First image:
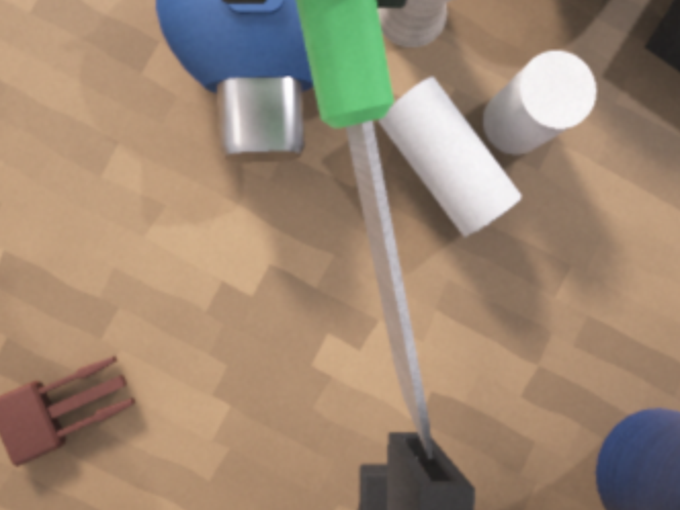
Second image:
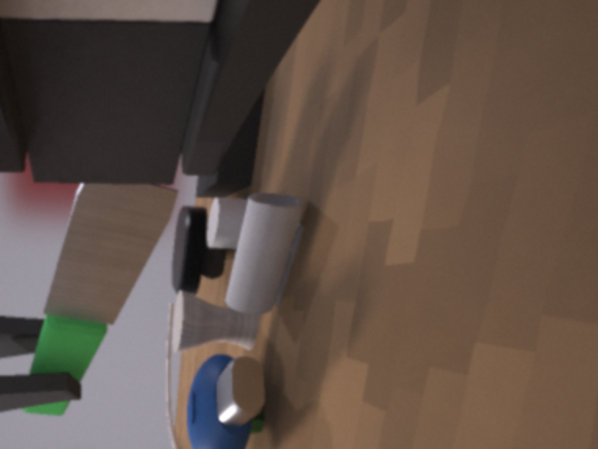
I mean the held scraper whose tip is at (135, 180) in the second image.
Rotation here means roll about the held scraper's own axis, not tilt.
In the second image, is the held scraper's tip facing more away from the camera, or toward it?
toward
